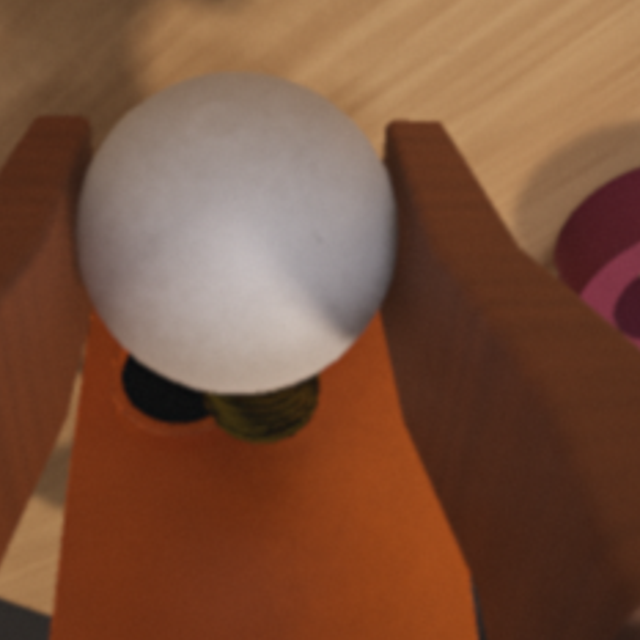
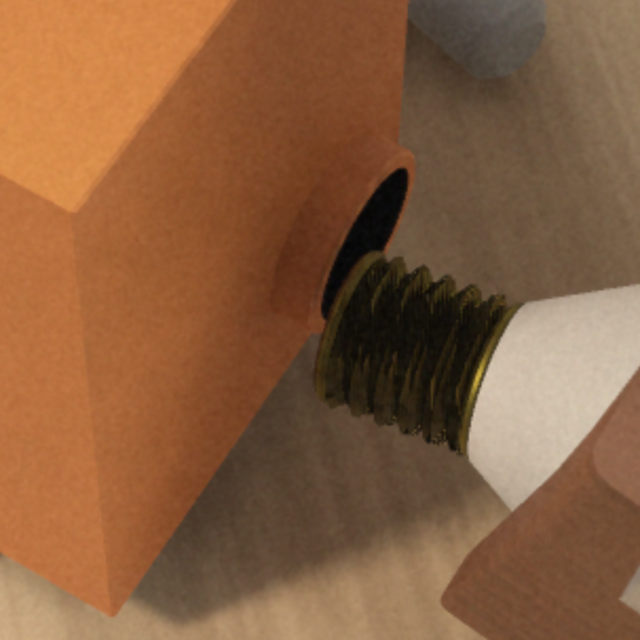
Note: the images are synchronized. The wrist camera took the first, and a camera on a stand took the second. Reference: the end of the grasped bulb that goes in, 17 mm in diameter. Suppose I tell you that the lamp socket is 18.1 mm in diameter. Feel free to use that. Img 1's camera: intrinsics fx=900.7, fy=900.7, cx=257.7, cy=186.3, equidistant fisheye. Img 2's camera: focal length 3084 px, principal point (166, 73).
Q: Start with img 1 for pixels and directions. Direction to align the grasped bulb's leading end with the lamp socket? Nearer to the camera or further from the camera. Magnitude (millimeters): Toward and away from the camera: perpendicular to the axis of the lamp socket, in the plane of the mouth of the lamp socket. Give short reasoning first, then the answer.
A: Img 1: leading end at (263, 394), lamp socket at (179, 374)
Img 2: leading end at (346, 325), lamp socket at (365, 243)
Let g be the gap along the axis, d the offset away from img 1's camera, and s the offset to the right in img 1
s ≈ 12.4 mm
In img 1 it looks -3.8 mm out along the axis: 0.57 g + 0.82 d - 0.06 s = -3.8
In img 2 it looks 2.1 mm out along the axis: 0.97 g + 0.21 d - 0.1 s = 2.1
Solving: g = 5.0 mm, d = -7.2 mm
Answer: further, 7.2 mm

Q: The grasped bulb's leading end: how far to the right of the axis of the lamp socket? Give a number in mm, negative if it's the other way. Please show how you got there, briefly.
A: Leading end at (263, 394), lamp socket at (179, 374)
Gap along the axis ≈ 5.0 mm
Pushed straight in, it lands at (262, 413)
Its miss has a component of 82.0 px to the right
Scale that way ≈ 6.6 px/mm
Offset = 82.0 / 6.6 = 12.4 mm
Answer: 12.4

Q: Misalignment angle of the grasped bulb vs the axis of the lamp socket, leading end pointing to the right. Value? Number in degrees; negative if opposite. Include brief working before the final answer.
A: Leading end at (263, 394)
50 mm back along its center line: (225, 158)
If it were straight, that would be at (276, 126)
The difference has a component of 52.5 px to the left
At about 9.73 px/mm, that's 52.5 / 9.73 = 5.4 mm
Its tail end leans asin(5.4 / 50) = 6° that way, so its leading end points to the right
Answer: 6

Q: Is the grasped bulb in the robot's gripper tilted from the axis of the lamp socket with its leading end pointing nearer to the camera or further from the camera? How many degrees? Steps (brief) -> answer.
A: If it were straight, the grasped bulb would be seen about 34° from end-on
It's seen about 28° from end-on
Its tail end leans 34 - 28 = 6° nearer to the camera, so its leading end points further from the camera
Answer: further, 6°
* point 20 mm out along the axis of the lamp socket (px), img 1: (173, 291)
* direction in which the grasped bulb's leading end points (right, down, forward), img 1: [0.08, 0.66, 0.75]
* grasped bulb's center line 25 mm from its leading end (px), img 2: (577, 410)
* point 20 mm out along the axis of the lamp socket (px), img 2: (532, 332)
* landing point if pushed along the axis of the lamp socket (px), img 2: (303, 302)
